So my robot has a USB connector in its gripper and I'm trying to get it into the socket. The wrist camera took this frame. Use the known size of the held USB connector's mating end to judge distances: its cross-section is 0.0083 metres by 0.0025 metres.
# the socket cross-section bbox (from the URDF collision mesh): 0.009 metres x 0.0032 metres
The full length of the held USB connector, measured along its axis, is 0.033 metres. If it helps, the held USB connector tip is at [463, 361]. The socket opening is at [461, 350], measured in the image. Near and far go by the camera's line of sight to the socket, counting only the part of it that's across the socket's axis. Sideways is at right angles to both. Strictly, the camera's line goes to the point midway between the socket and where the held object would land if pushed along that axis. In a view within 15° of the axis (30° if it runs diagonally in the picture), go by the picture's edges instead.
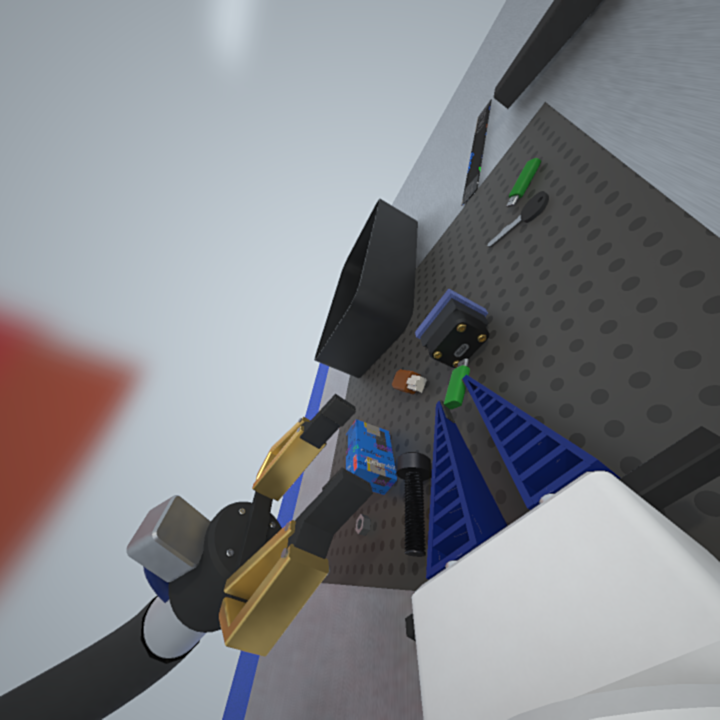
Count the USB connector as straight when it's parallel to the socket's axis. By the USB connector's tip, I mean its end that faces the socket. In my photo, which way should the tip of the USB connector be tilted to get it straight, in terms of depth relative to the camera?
Away from the camera
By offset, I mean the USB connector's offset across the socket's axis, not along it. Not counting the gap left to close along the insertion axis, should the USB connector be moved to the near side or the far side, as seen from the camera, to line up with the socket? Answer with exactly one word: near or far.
near
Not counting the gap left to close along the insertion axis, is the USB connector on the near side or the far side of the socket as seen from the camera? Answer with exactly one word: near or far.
far
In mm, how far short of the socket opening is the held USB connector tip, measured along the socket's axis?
8.5 mm
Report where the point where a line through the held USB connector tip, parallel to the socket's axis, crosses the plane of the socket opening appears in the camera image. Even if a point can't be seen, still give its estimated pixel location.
[460, 353]
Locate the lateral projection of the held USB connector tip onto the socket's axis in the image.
[464, 358]
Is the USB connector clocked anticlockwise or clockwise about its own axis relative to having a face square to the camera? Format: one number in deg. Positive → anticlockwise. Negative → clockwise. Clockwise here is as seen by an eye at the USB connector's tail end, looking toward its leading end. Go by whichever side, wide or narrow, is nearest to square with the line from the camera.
-32.1
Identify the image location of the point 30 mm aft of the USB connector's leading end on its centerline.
[453, 400]
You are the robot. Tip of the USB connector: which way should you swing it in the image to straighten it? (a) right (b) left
b
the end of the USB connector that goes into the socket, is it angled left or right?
right
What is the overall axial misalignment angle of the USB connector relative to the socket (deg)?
25.9°
